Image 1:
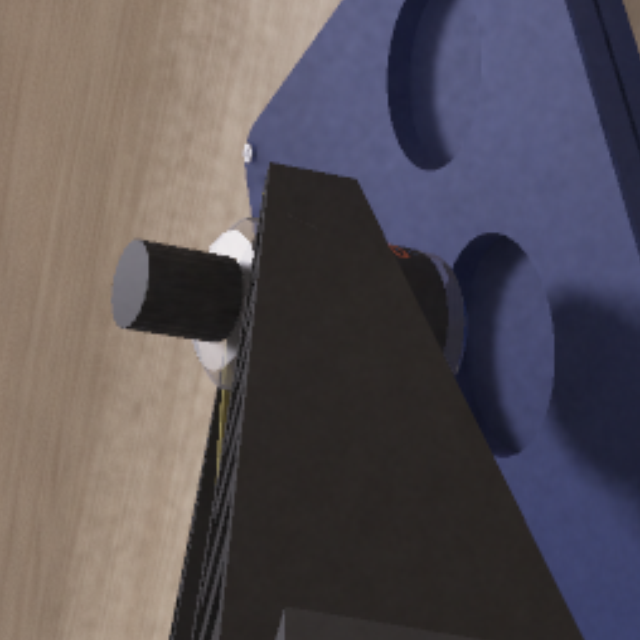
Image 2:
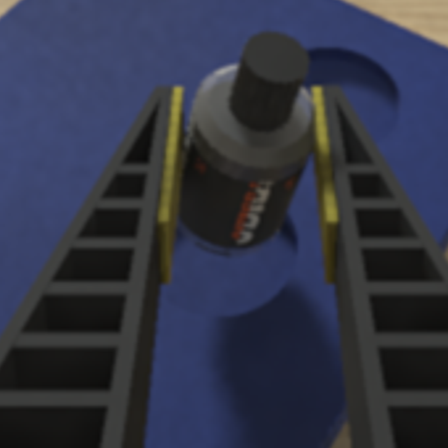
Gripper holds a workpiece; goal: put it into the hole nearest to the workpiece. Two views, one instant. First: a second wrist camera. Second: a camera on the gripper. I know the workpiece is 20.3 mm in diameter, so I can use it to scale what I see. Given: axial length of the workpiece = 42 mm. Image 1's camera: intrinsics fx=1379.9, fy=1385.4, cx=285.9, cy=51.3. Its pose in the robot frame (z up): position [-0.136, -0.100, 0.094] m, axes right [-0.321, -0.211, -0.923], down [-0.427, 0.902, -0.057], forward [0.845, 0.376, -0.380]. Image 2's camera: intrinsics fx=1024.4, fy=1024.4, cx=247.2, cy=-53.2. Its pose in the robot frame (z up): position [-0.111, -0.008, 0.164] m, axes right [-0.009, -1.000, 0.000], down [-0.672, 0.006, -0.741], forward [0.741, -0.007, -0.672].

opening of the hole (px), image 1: (493, 343)
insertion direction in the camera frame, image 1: [0.92, 0.06, 0.38]
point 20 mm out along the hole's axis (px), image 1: (353, 346)
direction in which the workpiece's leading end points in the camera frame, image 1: [0.86, 0.23, 0.45]
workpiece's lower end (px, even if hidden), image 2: (224, 210)

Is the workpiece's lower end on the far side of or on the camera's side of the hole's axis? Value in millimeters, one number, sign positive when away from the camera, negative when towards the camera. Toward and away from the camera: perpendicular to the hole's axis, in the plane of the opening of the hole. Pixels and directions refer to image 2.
1

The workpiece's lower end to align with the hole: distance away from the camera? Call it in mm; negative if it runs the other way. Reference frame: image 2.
-1
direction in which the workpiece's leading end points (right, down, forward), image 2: [-0.20, 0.72, 0.66]
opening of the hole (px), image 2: (219, 243)

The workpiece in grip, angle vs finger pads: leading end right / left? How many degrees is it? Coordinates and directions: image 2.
left, 11.5°
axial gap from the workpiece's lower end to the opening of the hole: 10 mm
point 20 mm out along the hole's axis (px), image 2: (217, 178)
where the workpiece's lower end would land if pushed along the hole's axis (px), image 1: (493, 333)
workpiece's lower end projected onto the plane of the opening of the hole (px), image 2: (225, 240)
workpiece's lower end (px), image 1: (428, 334)

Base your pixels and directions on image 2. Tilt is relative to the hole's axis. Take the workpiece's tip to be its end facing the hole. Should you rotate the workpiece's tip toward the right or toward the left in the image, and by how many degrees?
Toward the right, 11.4°
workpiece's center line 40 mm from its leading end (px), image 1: (143, 285)

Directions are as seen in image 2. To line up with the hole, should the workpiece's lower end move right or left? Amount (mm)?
left, 1 mm
